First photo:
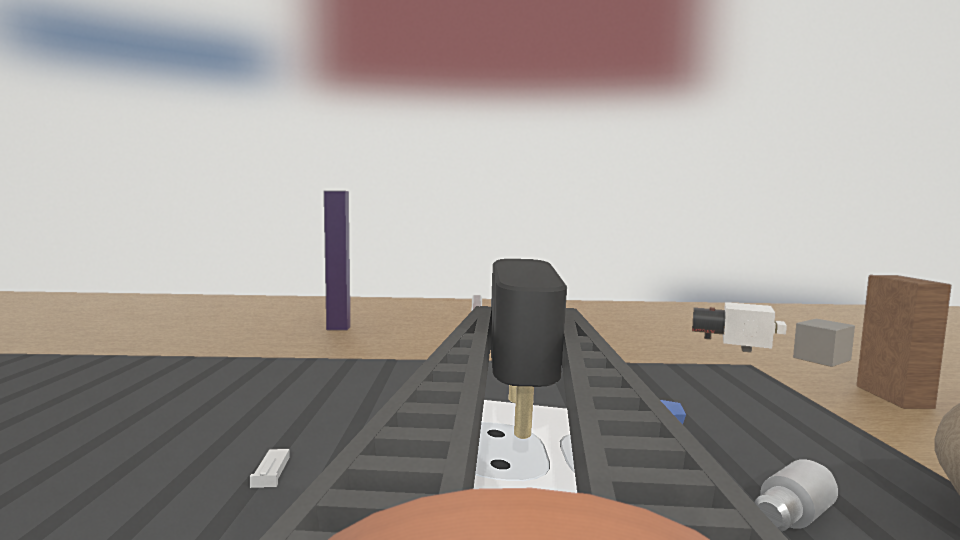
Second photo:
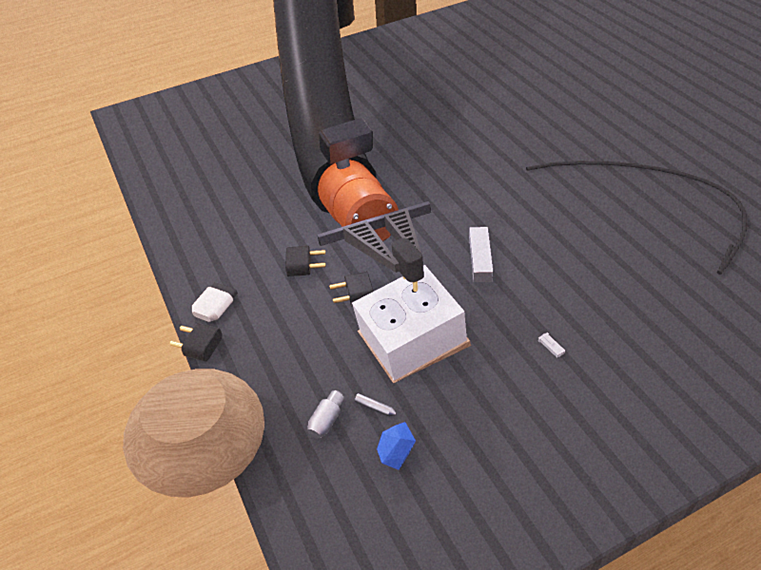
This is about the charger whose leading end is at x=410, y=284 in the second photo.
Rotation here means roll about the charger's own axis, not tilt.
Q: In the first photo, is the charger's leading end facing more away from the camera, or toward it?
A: Away
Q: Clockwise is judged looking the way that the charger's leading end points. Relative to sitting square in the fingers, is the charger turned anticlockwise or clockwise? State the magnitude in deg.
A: Anticlockwise, 6°
